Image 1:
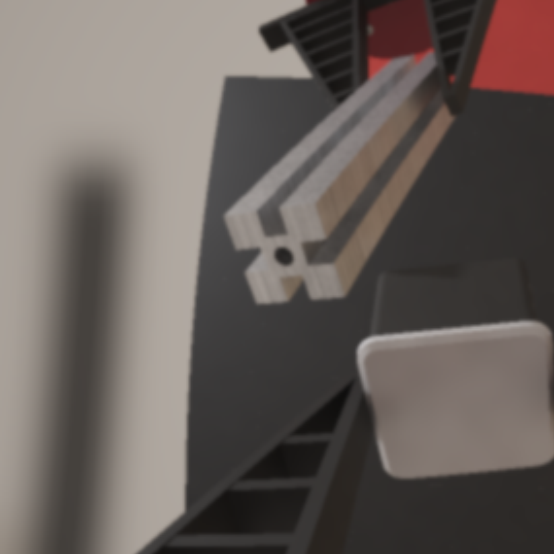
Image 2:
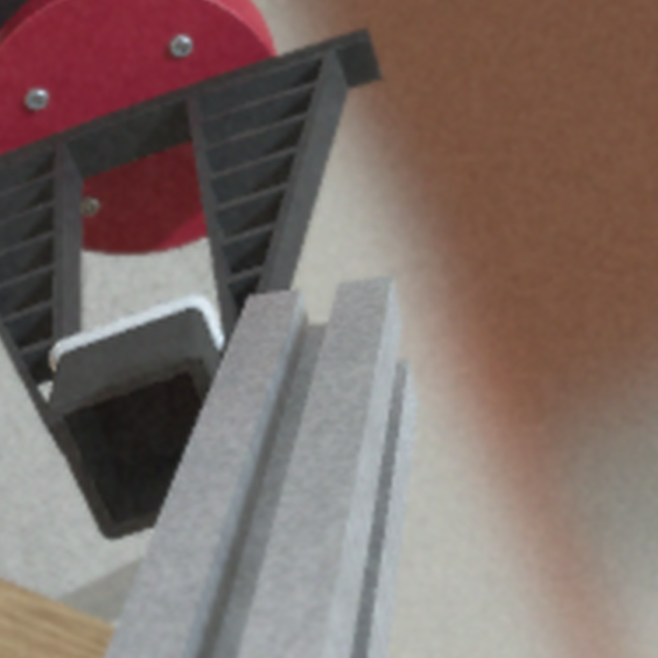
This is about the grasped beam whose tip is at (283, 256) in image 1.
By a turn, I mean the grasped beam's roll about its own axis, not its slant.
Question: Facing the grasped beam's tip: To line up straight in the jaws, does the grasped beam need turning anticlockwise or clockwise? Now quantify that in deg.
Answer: 9° anticlockwise
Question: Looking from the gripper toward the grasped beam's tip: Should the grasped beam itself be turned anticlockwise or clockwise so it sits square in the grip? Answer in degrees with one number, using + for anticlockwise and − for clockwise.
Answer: -9
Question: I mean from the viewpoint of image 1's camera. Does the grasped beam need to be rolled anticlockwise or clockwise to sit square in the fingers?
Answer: Anticlockwise
